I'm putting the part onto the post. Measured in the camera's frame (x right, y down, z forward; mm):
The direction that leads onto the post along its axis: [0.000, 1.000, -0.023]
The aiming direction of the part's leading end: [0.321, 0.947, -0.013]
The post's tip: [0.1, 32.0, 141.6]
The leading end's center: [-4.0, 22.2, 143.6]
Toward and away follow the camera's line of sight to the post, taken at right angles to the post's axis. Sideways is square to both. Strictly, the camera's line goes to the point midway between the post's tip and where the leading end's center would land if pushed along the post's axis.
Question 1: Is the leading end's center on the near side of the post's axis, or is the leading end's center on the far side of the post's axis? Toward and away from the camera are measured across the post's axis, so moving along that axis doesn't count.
far side

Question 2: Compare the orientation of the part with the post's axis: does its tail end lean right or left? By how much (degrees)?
left, 18.7°

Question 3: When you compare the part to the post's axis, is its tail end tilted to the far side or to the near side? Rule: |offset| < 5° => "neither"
neither

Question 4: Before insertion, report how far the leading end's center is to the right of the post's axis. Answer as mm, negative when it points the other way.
-4.1
